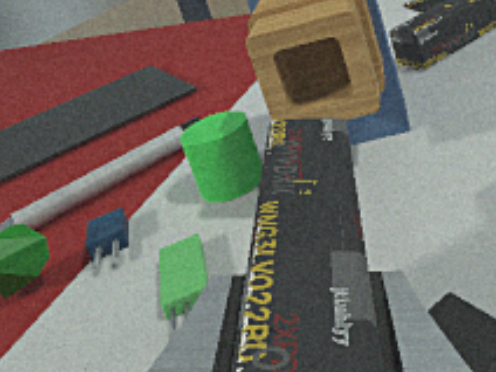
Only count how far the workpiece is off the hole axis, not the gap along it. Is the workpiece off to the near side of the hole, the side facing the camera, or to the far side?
far

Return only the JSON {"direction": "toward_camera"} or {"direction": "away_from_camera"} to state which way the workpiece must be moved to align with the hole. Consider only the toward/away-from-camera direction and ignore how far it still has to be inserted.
{"direction": "toward_camera"}

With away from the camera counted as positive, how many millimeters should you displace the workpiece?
-6.4 mm

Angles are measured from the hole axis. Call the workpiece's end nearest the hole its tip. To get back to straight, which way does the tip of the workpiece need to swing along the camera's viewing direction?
Toward the camera

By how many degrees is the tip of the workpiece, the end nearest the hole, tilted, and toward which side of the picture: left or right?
4° to the left

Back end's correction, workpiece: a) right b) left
b

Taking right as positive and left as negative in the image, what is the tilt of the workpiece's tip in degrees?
-4°

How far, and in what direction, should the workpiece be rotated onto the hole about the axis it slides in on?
16 degrees counterclockwise

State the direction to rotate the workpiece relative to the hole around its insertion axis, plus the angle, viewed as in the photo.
counterclockwise, 16°

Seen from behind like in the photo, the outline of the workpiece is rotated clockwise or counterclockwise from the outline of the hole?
clockwise

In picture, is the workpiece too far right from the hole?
Yes
